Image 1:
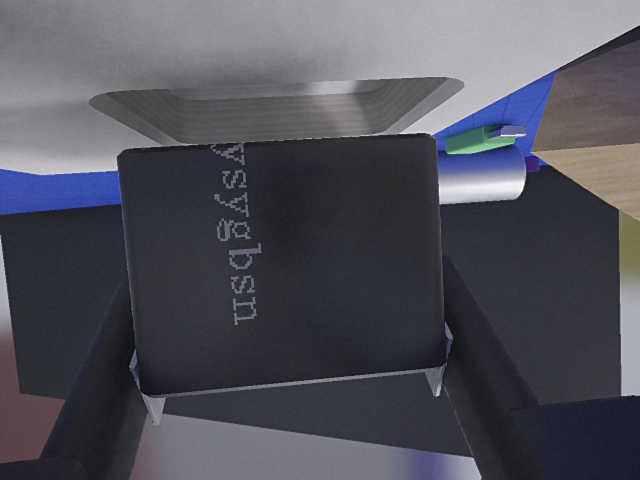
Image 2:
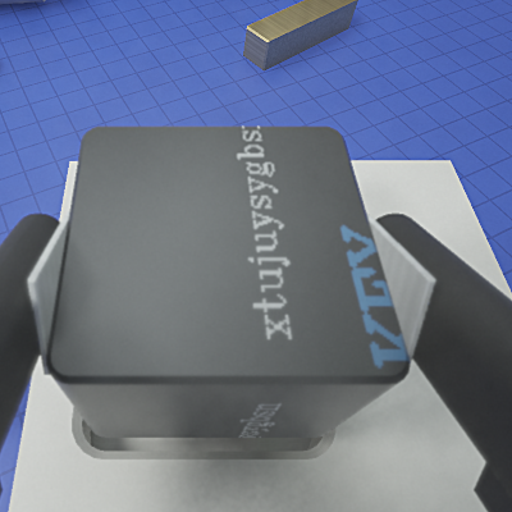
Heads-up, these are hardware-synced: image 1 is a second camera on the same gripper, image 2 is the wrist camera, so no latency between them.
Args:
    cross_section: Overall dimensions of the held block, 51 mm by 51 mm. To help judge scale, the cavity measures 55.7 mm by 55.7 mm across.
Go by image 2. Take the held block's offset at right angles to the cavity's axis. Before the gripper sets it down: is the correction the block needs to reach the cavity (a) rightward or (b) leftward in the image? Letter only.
b
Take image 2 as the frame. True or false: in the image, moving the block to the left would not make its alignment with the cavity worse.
True
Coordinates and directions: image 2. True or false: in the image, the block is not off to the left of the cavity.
True
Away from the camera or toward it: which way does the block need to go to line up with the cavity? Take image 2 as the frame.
away
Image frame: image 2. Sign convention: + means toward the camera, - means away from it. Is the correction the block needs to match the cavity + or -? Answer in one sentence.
The correction is -.
